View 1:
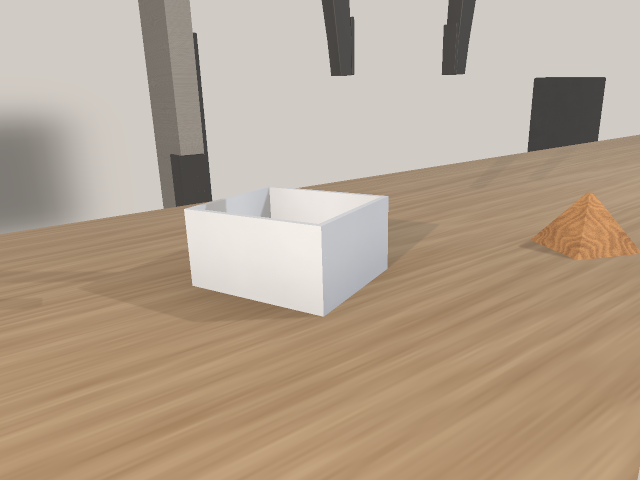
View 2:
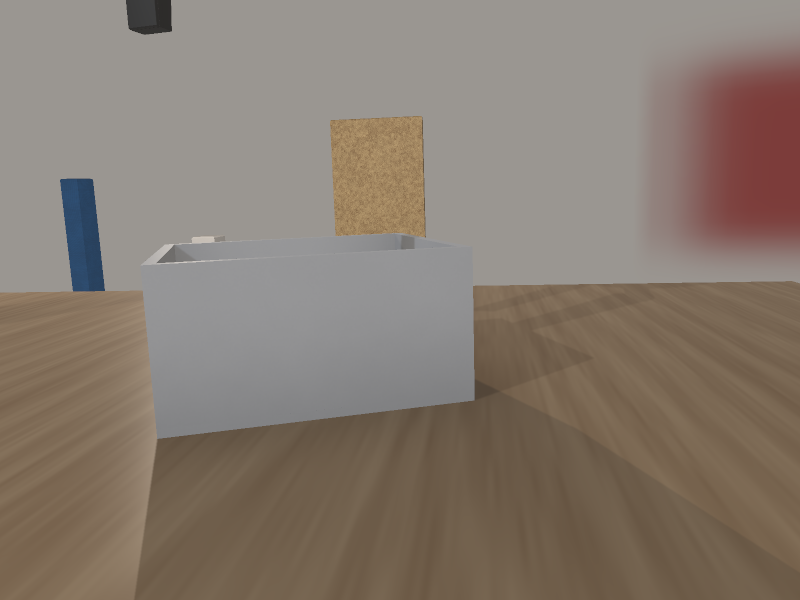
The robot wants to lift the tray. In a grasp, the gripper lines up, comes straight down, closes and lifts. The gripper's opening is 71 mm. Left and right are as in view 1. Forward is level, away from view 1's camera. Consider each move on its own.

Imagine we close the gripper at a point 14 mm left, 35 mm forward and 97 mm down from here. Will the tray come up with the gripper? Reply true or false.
true

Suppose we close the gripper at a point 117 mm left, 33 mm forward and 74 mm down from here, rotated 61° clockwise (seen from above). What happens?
The fingers miss it, and close on air.

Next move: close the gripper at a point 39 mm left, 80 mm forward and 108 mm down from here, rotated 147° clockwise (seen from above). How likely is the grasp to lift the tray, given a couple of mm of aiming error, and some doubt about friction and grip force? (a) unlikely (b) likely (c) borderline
b

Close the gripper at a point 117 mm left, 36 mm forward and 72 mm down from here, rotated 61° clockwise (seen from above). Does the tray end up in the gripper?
No.

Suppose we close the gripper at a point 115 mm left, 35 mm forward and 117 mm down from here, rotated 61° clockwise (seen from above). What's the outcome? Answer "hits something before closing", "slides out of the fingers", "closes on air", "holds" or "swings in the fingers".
holds

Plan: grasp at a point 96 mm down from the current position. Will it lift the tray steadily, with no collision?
No
